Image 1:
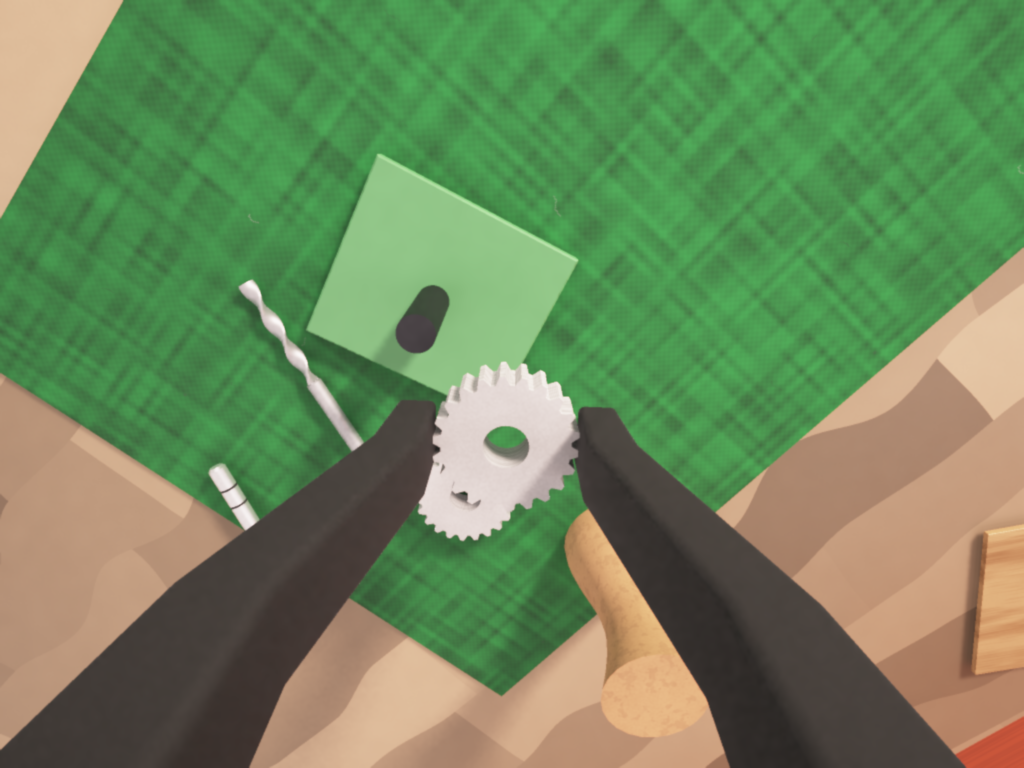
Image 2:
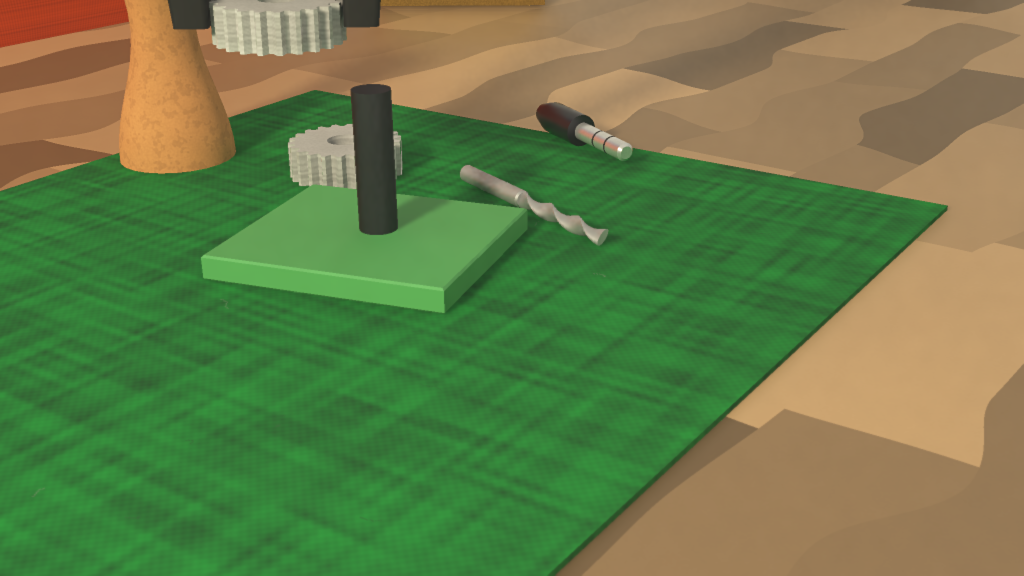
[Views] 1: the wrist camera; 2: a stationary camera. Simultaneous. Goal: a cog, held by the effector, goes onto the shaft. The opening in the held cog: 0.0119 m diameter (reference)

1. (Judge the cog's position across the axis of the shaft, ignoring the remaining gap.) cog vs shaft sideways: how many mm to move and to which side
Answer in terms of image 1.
29 mm, left

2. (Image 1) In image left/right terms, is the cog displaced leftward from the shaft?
No

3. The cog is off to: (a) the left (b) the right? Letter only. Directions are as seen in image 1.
b

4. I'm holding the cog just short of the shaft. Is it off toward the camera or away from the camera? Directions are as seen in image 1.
It's off away from the camera.

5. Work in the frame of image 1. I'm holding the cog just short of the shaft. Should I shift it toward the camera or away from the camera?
I should shift it toward the camera.
